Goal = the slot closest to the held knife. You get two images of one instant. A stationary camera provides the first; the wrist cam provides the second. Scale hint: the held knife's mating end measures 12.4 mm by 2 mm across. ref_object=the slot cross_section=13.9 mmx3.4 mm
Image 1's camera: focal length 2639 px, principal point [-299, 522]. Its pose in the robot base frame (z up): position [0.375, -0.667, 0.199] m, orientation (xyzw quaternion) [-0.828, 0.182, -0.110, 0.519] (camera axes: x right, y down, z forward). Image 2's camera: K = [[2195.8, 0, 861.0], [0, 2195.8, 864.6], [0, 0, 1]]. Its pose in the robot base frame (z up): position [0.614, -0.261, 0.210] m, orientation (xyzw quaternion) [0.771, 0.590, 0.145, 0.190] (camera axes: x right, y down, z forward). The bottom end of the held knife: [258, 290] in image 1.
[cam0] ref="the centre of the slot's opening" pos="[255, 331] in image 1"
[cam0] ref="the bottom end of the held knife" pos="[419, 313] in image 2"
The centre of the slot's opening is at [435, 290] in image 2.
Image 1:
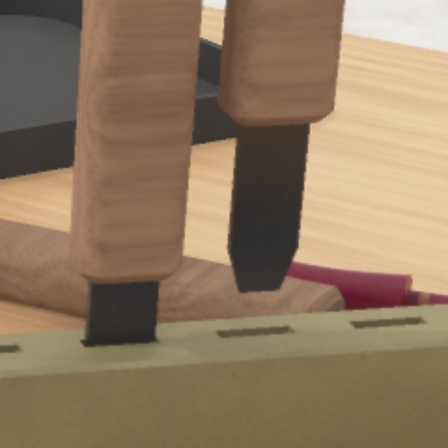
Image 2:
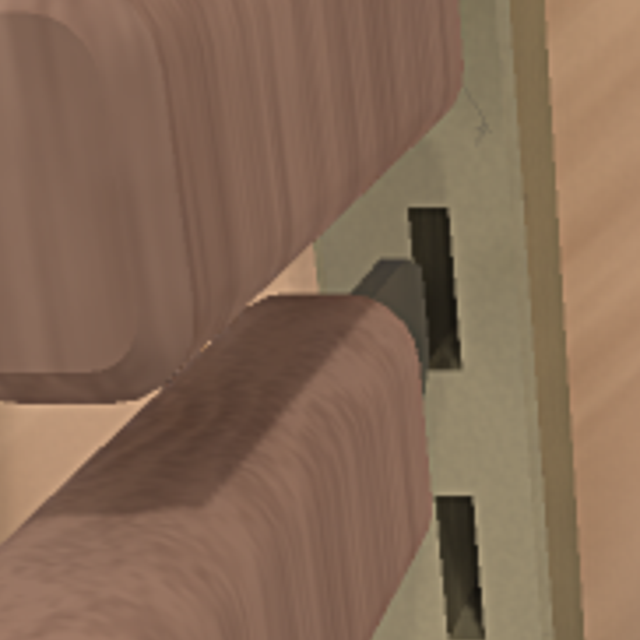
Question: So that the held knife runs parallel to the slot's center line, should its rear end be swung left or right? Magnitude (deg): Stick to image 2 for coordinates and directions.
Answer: 0 degrees
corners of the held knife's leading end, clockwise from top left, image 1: [237, 291], [277, 288], [279, 290], [239, 293]
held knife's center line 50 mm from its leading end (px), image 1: [284, 14]
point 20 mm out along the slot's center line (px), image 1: [264, 225]
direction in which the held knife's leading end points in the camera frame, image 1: [0.01, 0.90, 0.44]
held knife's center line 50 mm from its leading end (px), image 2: [275, 509]
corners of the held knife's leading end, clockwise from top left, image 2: [409, 267], [421, 267], [429, 357], [418, 357]
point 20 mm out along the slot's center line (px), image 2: [390, 351]
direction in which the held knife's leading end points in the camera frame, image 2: [0.00, -0.46, 0.89]
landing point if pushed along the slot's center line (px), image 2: [436, 290]
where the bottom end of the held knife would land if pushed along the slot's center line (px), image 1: [254, 331]
